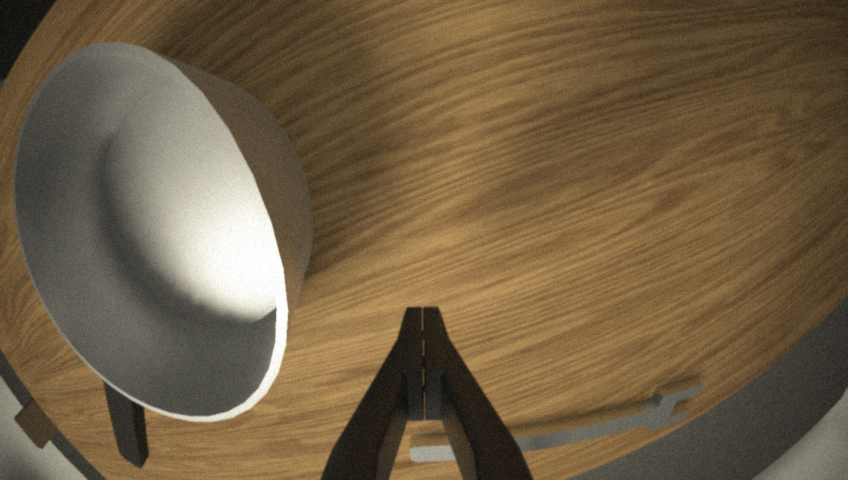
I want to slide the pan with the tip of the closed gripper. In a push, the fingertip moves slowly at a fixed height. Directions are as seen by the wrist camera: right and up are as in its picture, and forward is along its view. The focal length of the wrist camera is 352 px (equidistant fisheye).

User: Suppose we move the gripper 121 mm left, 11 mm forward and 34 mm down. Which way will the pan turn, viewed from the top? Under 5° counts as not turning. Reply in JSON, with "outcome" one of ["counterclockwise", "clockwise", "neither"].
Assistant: {"outcome": "clockwise"}

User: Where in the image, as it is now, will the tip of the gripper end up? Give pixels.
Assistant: [179, 376]

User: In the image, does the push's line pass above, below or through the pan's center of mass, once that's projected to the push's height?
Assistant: Below it
